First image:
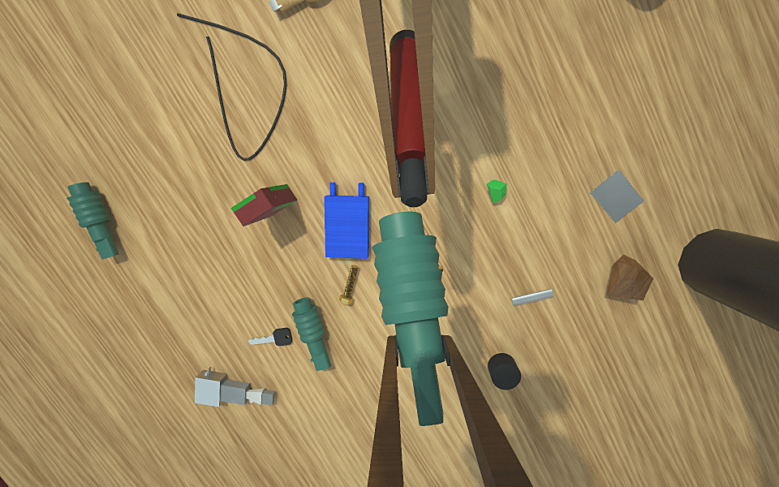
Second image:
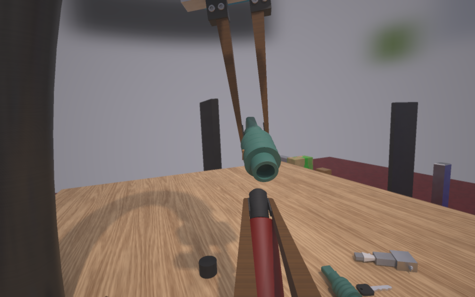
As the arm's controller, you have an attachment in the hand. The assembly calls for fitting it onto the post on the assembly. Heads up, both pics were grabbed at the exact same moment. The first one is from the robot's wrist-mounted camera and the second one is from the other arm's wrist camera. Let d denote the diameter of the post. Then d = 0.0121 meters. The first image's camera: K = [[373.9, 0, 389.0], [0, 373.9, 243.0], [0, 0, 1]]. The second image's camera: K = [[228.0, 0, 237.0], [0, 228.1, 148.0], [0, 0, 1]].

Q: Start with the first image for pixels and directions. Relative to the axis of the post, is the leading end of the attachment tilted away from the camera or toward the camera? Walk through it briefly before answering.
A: If it were straight, the attachment would be seen about 57° from end-on
It's seen about 75° from end-on
Its tail end leans 75 - 57 = 18° away from the camera, so its leading end points toward the camera
Final answer: toward
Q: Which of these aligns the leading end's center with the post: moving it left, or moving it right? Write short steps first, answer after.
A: Leading end at (400, 218), post at (414, 202)
Gap along the axis ≈ 11.7 mm
Pushed straight on, it lands at (399, 195)
Its miss has a component of 14.4 px left
Scale that way ≈ 2.25 px/mm
Offset = 14.4 / 2.25 = 6.4 mm
Final answer: right
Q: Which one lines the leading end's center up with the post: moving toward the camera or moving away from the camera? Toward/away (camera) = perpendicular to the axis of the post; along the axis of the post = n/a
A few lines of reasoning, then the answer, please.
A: The first image: leading end at (400, 218), post at (414, 202)
The second image: leading end at (265, 172), post at (257, 191)
Let g be the gap along the axis, d the offset away from the first image's camera, and s the offset to the right in the first image
s ≈ -6.4 mm
In the first image it looks 6.3 mm out along the axis: 0.82 g + 0.58 d + 0.01 s = 6.3
In the second image it looks 12.9 mm out along the axis: 0.86 g - 0.51 d = 12.9
Solving: g = 11.7 mm, d = -5.6 mm
Final answer: away
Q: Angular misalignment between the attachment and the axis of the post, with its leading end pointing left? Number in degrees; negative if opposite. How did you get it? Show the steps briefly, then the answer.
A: Leading end at (400, 218)
50 mm back along its center line: (419, 338)
If it were straight, that would be at (403, 335)
The difference has a component of 15.4 px right
At about 2.65 px/mm, that's 15.4 / 2.65 = 5.8 mm
Its tail end leans asin(5.8 / 50) = 7° that way, so its leading end points left
Final answer: 7
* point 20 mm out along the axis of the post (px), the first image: (416, 240)
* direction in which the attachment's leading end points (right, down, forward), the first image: [-0.14, -0.97, 0.20]
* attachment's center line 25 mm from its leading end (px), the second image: (259, 153)
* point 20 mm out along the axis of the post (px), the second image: (256, 167)
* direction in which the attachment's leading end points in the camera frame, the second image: [0.09, 0.50, -0.86]
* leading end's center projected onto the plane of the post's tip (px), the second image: (267, 186)
